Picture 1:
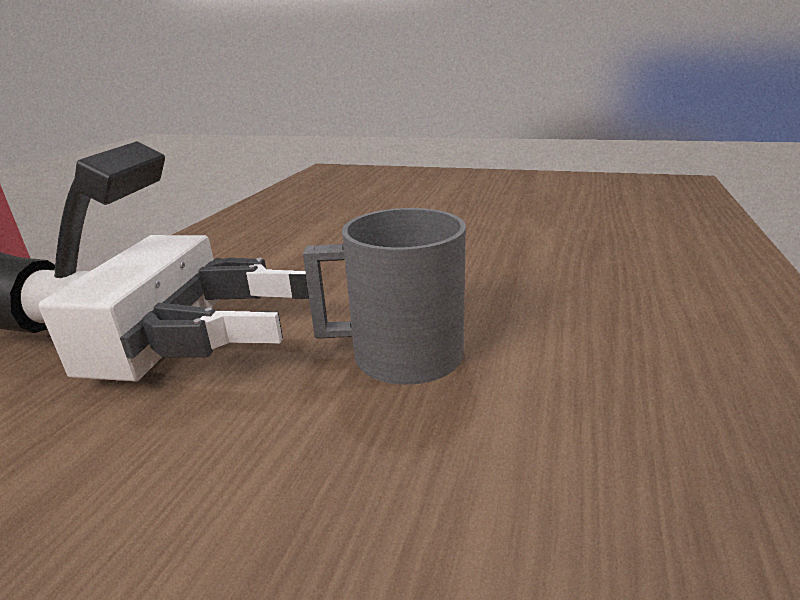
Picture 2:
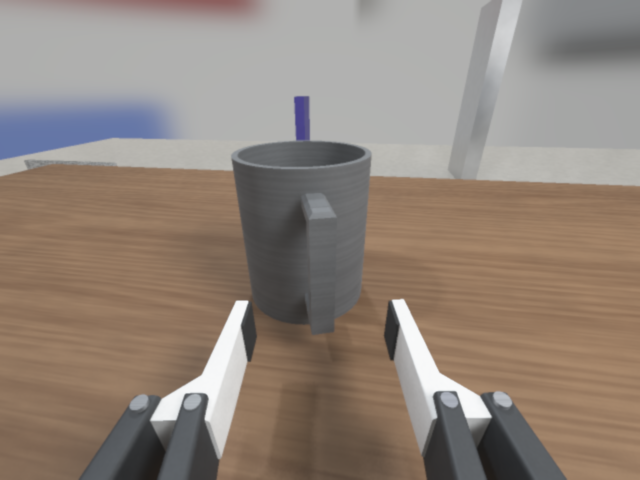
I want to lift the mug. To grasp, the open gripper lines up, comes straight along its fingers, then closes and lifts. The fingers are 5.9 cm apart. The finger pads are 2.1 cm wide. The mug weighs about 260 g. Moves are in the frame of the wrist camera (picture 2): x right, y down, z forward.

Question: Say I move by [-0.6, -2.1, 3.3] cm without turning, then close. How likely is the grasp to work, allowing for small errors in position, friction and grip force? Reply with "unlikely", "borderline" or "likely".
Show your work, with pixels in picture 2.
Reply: Open fingertips: [256, 266] and [361, 265]
Their height above the table: 4.6 cm
Way in: clear.
The fingers overlap it by 2.6 cm from their tips.
Width at the pads: 0.9 cm
Once gripped, the pads press on it head-on.
Weight: about 260 g
Center of mass: [306, 239]
The pads can hold that.
Answer: likely

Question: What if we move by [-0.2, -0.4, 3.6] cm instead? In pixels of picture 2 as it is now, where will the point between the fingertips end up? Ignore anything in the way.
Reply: [316, 294]

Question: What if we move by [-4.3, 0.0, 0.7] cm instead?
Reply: [230, 314]

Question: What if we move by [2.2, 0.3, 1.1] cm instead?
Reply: [365, 318]

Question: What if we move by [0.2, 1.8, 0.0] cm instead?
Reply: [323, 359]

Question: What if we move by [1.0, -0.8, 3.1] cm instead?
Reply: [337, 289]

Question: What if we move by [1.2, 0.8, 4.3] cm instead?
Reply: [339, 311]

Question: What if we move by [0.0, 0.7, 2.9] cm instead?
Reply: [320, 316]

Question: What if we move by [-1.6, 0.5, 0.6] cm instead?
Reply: [286, 326]
